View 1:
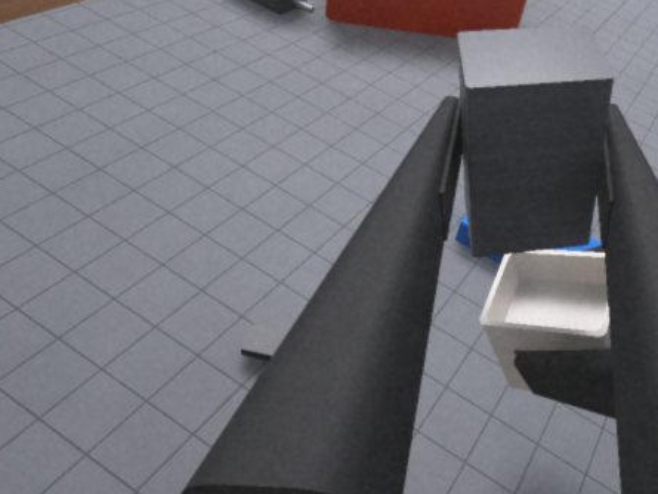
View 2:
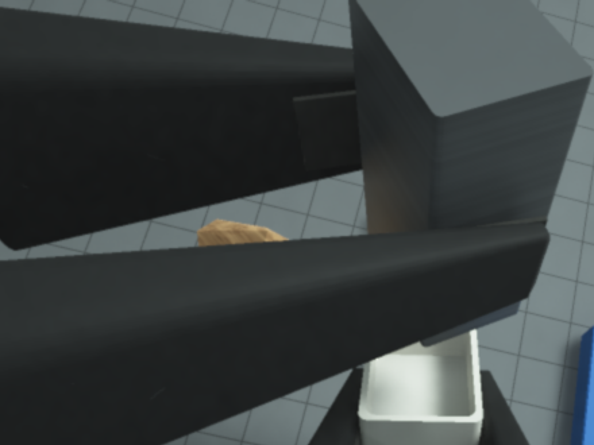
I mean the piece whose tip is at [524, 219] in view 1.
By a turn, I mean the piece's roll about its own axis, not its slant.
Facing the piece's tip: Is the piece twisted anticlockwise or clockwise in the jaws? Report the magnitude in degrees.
Clockwise, 11°
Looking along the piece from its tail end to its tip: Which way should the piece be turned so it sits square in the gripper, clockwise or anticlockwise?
Clockwise
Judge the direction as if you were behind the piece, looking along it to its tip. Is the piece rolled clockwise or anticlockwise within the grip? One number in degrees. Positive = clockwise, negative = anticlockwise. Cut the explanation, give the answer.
-11
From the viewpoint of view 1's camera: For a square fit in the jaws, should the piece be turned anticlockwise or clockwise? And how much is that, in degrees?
Clockwise, 11°
